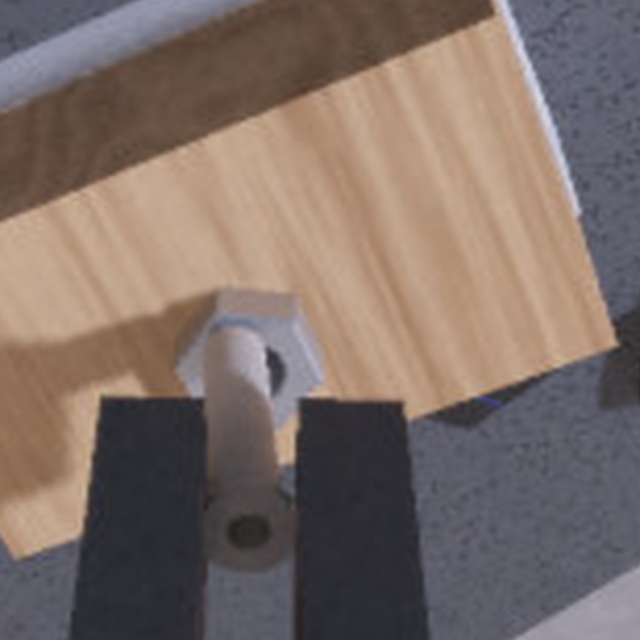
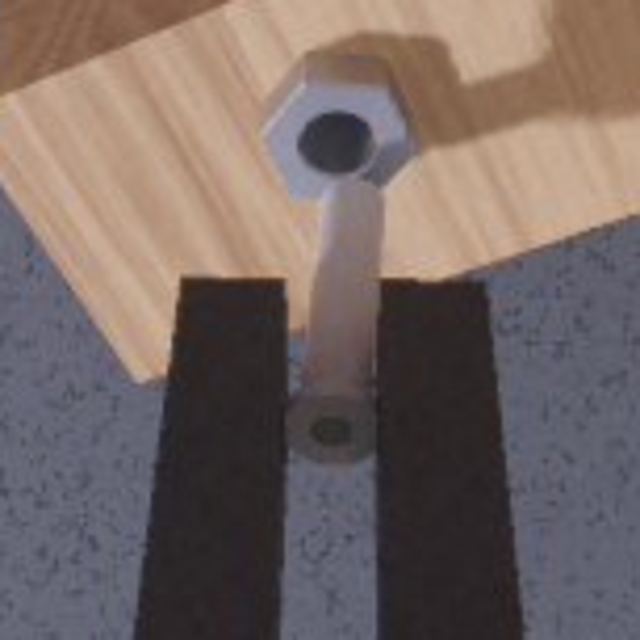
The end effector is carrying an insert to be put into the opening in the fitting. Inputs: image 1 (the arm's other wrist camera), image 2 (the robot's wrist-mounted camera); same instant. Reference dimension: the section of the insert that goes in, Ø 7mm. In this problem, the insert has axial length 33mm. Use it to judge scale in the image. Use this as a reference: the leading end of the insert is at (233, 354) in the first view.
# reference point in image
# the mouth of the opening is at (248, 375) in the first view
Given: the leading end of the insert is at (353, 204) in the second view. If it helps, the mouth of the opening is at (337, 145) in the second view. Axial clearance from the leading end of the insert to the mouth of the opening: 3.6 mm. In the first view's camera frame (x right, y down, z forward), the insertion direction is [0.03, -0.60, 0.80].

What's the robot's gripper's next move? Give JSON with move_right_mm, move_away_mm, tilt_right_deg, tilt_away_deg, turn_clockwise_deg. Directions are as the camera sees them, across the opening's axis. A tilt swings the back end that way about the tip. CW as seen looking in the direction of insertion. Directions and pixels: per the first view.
{"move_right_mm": 1.8, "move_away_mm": 4.9, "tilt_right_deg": -3, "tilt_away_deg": 3, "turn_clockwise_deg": 0}
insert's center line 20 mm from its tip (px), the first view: (242, 454)
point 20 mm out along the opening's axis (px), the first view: (247, 482)
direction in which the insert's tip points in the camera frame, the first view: [-0.03, -0.55, 0.84]
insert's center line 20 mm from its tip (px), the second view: (341, 333)
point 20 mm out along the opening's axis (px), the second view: (336, 261)
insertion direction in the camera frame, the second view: [0.03, -0.65, 0.76]
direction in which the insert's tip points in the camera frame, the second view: [0.09, -0.69, 0.72]
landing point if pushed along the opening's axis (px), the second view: (353, 184)
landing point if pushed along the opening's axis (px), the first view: (233, 337)
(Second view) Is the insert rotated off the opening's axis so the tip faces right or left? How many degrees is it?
right, 3°
